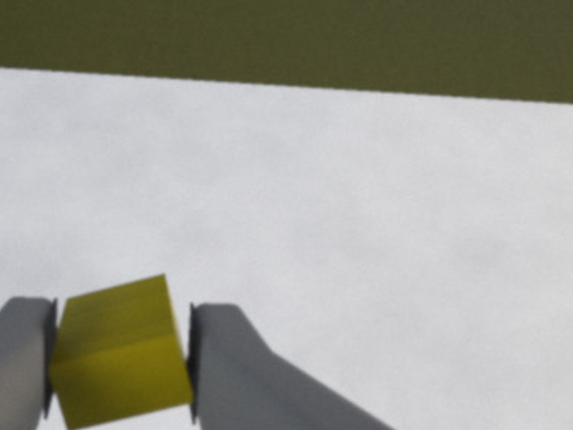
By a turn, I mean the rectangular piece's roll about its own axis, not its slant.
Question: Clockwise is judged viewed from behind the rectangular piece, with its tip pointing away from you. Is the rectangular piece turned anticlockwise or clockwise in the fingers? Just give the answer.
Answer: anticlockwise
